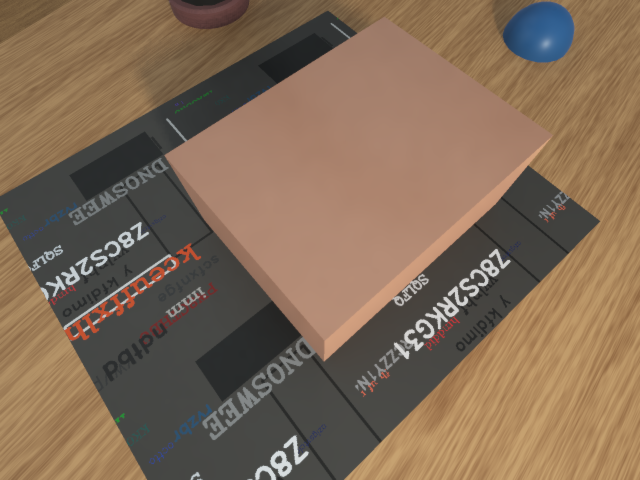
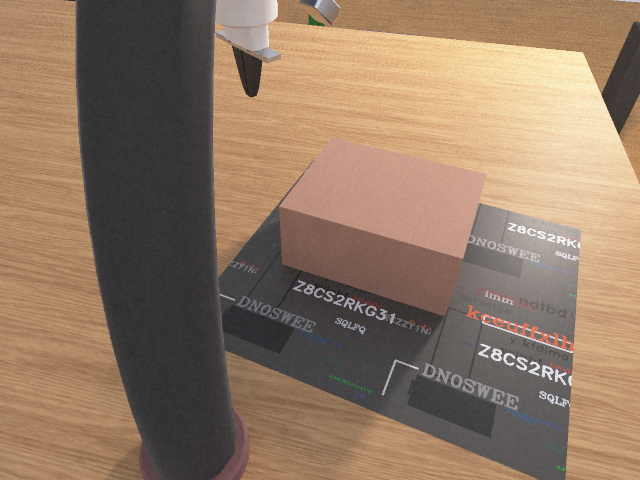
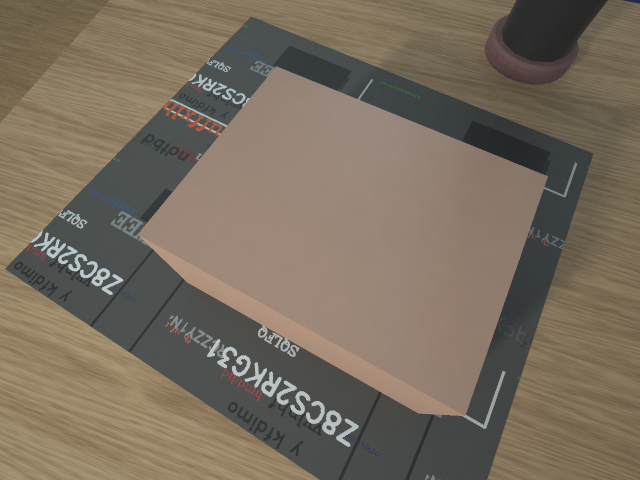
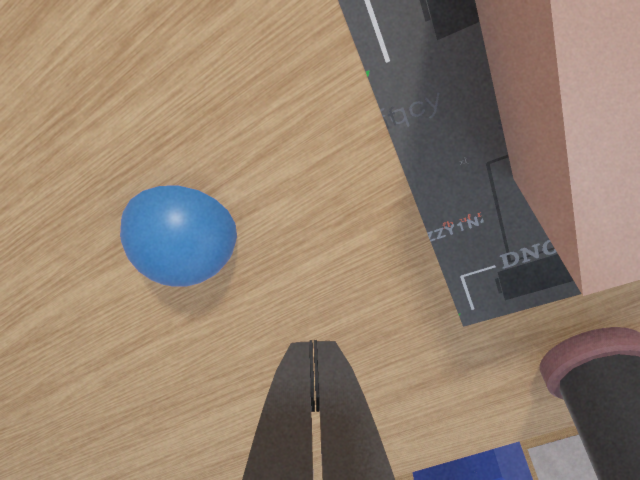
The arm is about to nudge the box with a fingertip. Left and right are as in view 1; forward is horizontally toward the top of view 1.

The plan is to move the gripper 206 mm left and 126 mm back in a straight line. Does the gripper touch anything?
No.
